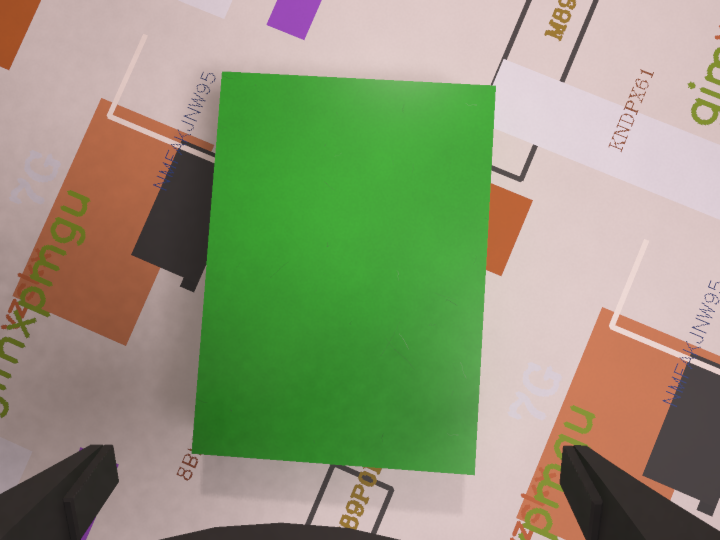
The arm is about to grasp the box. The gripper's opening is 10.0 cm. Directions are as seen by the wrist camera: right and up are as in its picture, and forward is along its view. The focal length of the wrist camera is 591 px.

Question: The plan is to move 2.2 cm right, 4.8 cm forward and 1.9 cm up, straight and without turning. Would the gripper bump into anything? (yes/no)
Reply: yes

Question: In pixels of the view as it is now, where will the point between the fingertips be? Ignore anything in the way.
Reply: (413, 350)

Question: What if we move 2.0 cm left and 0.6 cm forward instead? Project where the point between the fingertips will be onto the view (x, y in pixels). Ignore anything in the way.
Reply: (252, 454)

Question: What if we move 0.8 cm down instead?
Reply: (336, 496)

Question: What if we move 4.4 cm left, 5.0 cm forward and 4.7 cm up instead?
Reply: (201, 257)

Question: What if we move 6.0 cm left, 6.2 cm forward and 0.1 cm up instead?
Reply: (162, 398)

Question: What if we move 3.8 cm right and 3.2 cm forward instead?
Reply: (476, 425)

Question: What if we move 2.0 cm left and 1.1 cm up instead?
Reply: (247, 412)

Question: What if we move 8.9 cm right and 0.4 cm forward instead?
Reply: (718, 457)
